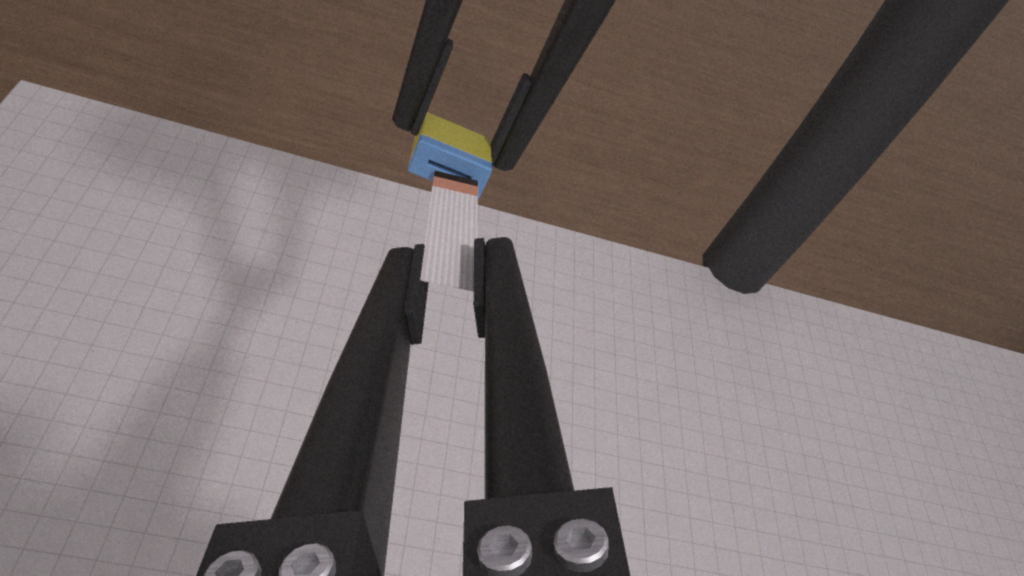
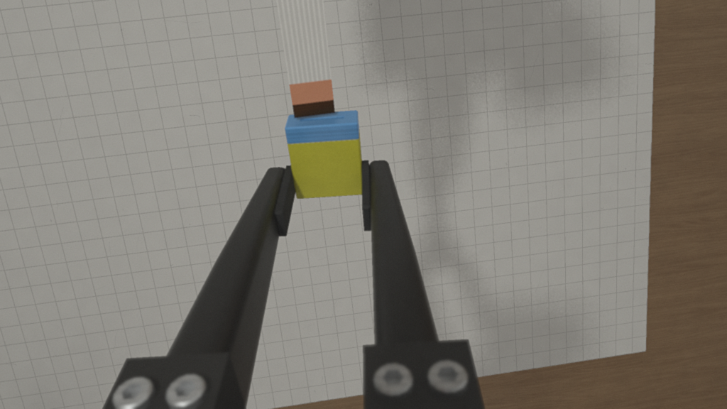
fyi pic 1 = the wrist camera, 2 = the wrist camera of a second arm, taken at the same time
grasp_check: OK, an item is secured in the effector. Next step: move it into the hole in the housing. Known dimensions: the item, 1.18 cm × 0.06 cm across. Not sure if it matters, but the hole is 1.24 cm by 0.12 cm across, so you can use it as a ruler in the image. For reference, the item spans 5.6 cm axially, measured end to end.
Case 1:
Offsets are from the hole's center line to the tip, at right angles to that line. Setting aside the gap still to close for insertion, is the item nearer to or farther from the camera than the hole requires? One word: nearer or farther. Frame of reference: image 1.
farther
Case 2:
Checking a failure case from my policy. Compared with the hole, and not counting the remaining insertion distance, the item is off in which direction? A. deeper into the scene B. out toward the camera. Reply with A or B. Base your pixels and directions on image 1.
A
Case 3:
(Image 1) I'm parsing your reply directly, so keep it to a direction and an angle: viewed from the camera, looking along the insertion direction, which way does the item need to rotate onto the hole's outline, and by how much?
clockwise 9°
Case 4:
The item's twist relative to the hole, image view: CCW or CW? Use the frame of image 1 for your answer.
CCW
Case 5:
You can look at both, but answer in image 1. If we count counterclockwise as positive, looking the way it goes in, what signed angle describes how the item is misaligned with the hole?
9°
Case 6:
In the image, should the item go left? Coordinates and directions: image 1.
Yes
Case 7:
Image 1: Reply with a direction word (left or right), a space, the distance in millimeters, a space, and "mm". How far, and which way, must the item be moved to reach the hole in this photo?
left 1.8 mm
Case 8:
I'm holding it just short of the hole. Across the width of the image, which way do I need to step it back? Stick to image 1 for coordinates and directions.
To the left.
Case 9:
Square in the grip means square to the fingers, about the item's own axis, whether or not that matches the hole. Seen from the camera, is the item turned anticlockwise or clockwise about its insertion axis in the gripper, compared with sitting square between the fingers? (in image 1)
Clockwise
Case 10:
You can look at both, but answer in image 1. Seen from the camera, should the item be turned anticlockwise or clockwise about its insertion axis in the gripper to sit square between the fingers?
Anticlockwise
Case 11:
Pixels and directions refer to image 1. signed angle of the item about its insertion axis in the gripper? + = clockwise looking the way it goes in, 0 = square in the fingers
+21°
